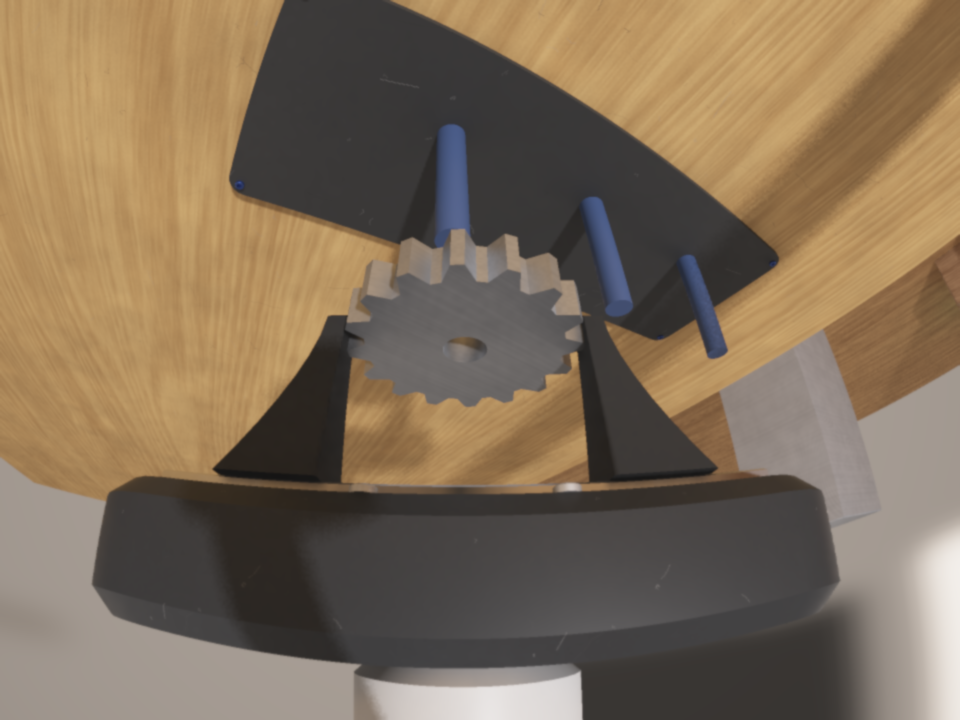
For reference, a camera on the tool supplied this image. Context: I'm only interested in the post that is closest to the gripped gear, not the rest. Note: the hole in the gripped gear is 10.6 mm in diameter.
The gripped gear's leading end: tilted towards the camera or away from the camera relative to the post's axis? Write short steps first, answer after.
Leading end at (465, 316)
10 mm back along its center line: (465, 348)
If it were straight, that would be at (466, 350)
The difference has a component of 1.5 px towards the camera
At about 2.15 px/mm, that's 1.5 / 2.15 = 0.7 mm
Its back end leans asin(0.7 / 10) = 4° that way, so its leading end points away from the camera
Final answer: Away

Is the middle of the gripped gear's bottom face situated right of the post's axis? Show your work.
Leading end at (465, 316), post at (452, 240)
Gap along the axis ≈ 27.5 mm
Pushed straight on, it lands at (462, 237)
Its miss has a component of 9.6 px right
Scale that way ≈ 3.5 px/mm
Offset = 9.6 / 3.5 = 2.7 mm
Final answer: Yes

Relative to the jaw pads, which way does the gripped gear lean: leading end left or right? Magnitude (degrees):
0 degrees

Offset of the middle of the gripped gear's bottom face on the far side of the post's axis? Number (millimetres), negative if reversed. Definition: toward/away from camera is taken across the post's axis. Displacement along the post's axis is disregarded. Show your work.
Leading end at (465, 316), post at (452, 240)
Gap along the axis ≈ 27.5 mm
Pushed straight on, it lands at (462, 237)
Its miss has a component of 3.2 px towards the camera
Scale that way ≈ 2.41 px/mm
Offset = 3.2 / 2.41 = 1.3 mm
Final answer: -1.3

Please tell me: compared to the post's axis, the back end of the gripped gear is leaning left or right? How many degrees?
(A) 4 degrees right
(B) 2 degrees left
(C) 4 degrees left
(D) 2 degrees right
B

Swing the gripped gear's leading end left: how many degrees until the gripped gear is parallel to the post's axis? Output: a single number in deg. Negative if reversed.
2

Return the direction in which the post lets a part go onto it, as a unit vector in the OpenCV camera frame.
[-0.05, -0.87, 0.49]

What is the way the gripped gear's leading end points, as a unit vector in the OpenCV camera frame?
[-0.02, -0.83, 0.55]

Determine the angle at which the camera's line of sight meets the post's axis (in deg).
46

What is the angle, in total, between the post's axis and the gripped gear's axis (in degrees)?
4
